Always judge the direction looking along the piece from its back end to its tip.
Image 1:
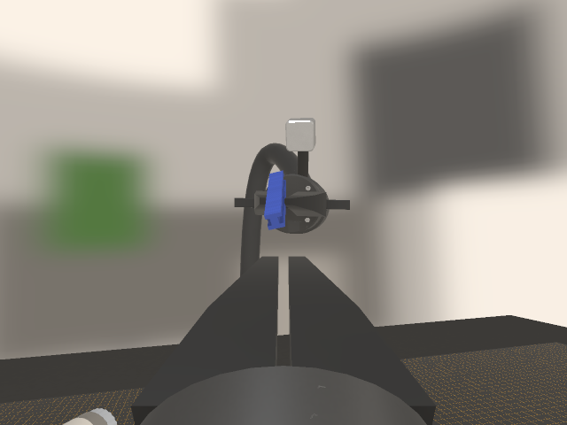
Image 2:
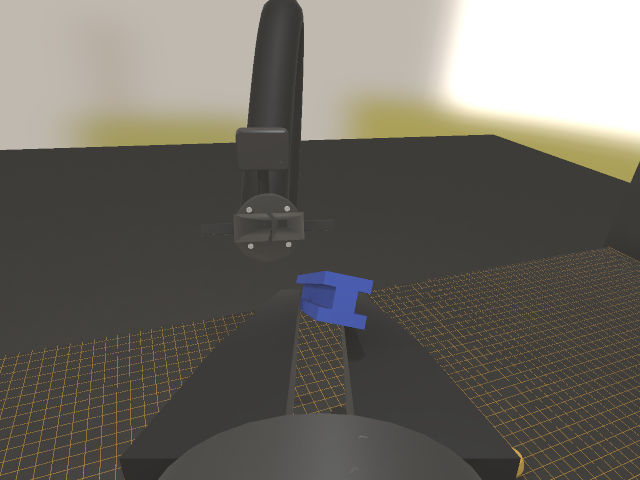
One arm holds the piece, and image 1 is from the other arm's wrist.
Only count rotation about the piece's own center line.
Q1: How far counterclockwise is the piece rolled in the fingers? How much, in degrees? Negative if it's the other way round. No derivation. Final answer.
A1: -11
